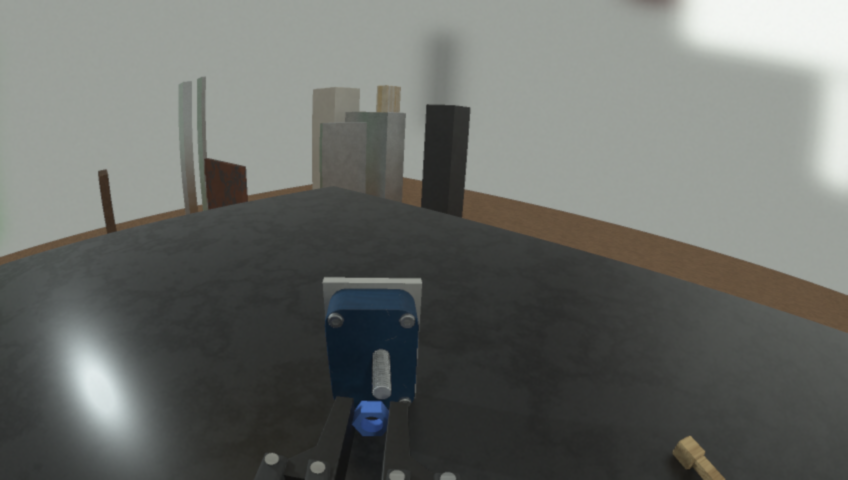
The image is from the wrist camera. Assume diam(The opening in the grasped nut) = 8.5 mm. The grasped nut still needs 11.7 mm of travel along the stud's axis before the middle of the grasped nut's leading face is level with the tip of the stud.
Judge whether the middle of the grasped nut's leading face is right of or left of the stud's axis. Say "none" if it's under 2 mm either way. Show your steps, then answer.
Leading end at (371,412), stud at (381,393)
Gap along the axis ≈ 11.7 mm
Pushed straight on, it lands at (372,392)
Its miss has a component of 9.9 px left
Scale that way ≈ 2.4 px/mm
Offset = 9.9 / 2.4 = 4.1 mm
Final answer: Left
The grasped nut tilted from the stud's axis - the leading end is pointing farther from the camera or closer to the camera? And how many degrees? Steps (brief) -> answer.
Leading end at (371,412)
10 mm back along its center line: (371,430)
If it were straight, that would be at (371,431)
The difference has a component of 1.5 px closer to the camera
At about 1.66 px/mm, that's 1.5 / 1.66 = 0.9 mm
Its tail end leans asin(0.9 / 10) = 5° that way, so its leading end points farther from the camera
Final answer: 5° farther
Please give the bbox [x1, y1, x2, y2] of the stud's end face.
[372, 386, 391, 399]
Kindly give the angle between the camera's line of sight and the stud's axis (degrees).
44
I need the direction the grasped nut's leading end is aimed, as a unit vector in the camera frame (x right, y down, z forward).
[-0.11, -0.25, 0.96]
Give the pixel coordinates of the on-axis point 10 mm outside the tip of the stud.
(382,410)
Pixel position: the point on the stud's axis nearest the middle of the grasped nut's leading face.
(382,413)
